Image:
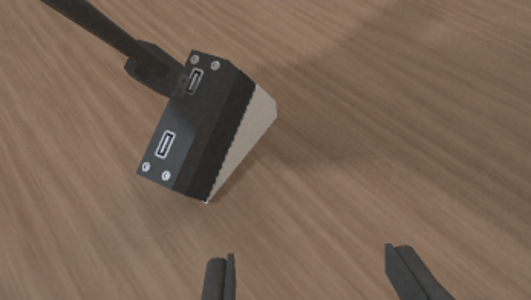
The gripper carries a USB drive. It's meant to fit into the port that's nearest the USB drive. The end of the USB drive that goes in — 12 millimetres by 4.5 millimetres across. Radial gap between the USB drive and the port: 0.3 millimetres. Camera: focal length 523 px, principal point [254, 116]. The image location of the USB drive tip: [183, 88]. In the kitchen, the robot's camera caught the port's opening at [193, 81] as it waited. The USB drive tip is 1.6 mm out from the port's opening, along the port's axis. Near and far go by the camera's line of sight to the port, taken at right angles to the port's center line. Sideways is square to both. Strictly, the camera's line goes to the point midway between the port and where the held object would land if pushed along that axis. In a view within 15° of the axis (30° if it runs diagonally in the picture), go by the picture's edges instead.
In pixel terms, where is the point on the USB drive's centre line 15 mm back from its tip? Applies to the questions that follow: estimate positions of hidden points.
[168, 78]
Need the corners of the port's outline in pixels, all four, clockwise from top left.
[194, 69], [201, 72], [192, 93], [185, 90]
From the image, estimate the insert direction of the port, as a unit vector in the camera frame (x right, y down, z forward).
[0.38, 0.29, 0.88]
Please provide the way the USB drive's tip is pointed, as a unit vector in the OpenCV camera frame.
[0.38, 0.29, 0.88]
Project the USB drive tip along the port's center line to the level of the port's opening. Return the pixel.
[184, 89]
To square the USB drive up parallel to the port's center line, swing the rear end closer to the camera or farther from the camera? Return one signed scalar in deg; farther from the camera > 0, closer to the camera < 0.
0
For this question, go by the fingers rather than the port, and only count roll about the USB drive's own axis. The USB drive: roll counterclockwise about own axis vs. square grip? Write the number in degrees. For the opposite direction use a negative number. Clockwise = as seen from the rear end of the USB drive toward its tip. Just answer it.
10
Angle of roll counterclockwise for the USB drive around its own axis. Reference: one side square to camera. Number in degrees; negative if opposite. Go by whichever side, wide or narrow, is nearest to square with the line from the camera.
13
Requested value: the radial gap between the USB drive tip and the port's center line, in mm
6.4 mm
